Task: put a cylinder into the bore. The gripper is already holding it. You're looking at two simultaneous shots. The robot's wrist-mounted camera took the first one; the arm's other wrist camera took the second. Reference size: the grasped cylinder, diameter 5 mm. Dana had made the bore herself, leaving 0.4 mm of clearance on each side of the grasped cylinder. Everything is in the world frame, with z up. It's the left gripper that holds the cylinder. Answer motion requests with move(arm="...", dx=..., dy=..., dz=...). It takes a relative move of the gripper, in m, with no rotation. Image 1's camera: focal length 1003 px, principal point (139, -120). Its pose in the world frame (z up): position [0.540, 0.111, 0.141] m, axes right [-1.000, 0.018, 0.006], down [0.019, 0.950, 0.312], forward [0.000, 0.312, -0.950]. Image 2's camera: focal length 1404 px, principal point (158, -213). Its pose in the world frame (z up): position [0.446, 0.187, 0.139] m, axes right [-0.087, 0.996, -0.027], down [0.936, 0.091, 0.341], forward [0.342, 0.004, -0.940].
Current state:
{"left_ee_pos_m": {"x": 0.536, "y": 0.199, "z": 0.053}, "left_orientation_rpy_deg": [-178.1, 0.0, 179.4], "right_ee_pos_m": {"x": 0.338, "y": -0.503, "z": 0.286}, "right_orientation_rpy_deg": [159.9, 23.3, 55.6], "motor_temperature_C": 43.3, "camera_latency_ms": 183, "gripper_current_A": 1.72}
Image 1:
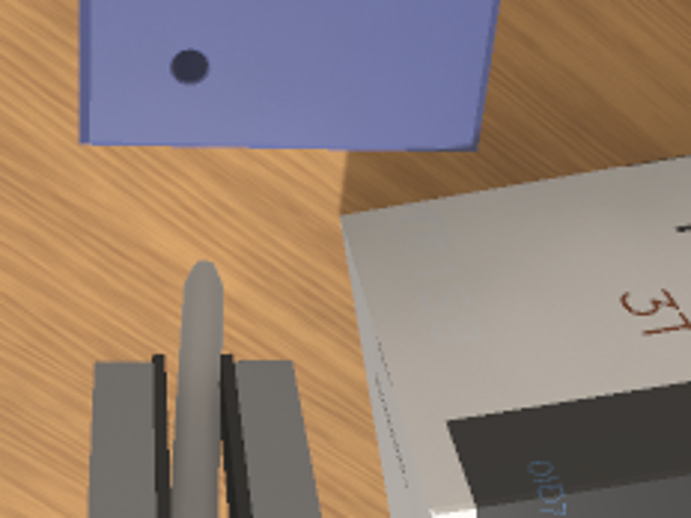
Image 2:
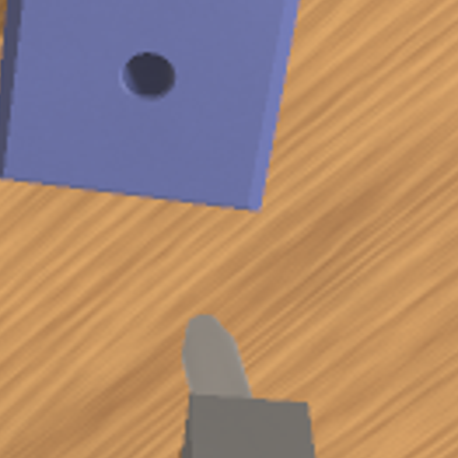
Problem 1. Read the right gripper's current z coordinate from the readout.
0.286 m
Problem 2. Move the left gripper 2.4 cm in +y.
move(arm="left", dx=0.000, dy=0.024, dz=0.000)
